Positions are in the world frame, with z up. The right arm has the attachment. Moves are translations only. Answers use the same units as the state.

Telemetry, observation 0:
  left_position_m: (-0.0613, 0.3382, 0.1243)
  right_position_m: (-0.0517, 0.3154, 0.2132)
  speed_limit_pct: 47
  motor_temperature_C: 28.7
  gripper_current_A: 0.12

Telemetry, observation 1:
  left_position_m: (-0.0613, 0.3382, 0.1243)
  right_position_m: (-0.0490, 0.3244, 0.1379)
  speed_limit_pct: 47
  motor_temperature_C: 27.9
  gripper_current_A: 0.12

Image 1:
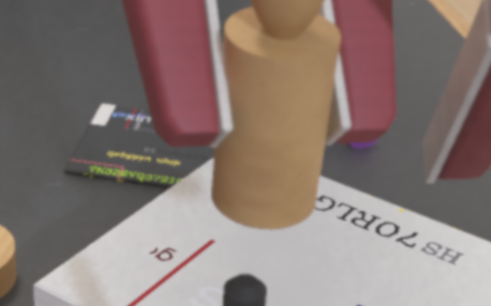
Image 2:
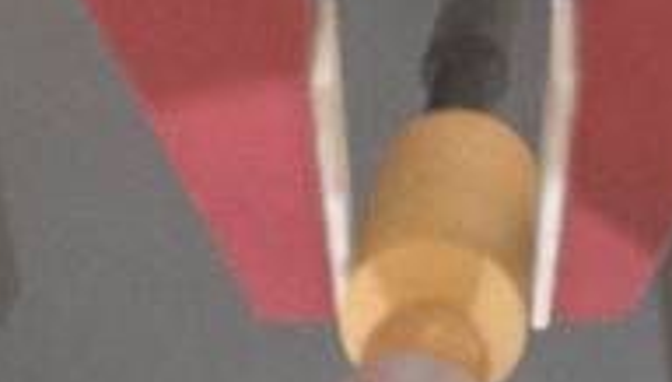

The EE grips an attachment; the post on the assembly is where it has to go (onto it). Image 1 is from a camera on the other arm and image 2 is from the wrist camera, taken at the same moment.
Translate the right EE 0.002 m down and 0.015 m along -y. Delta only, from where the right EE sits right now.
(0.0000, -0.0150, -0.0020)
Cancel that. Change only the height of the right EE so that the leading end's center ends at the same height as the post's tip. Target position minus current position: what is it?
(0.0000, 0.0000, -0.0099)
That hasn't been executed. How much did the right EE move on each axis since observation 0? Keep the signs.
(0.0027, 0.0090, -0.0753)
